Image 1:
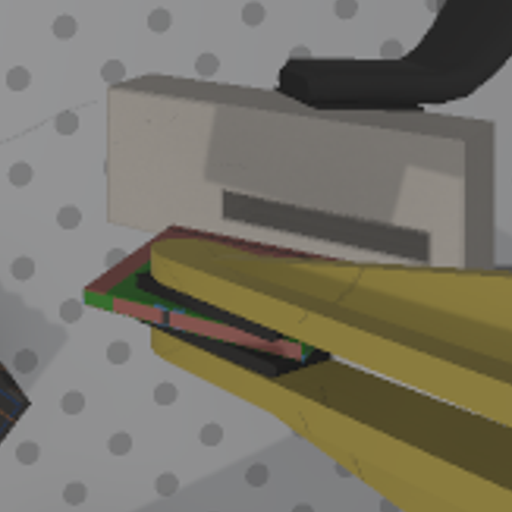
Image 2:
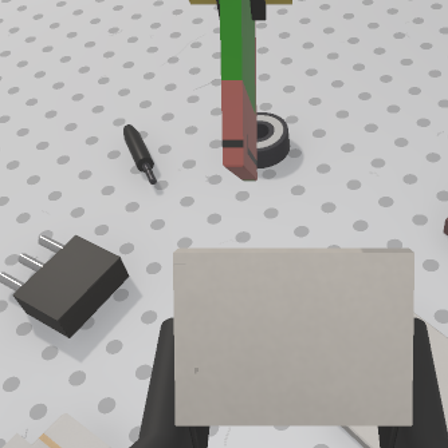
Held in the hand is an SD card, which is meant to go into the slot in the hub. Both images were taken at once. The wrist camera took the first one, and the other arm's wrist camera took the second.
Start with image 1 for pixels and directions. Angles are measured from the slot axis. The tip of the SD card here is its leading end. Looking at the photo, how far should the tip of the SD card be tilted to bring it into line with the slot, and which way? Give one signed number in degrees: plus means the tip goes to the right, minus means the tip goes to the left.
5.0°
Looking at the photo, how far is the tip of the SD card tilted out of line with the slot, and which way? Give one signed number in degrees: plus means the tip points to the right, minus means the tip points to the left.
-5.0°
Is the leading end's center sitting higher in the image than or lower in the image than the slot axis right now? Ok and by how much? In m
lower, 0.002 m
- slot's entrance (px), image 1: (319,225)
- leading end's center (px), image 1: (265,250)
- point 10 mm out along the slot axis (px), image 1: (293,241)
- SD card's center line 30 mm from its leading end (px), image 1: (192,317)
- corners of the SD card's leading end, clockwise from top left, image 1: (172,224), (367,263), (367,280), (172,239)
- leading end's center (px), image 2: (242,175)
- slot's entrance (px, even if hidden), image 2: (259,253)
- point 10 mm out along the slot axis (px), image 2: (259,165)
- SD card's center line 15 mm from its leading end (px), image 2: (240,43)
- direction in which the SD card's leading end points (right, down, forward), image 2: [0.00, 0.99, 0.16]
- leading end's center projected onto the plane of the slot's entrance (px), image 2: (243,254)
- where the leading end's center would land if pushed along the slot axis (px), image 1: (290,234)
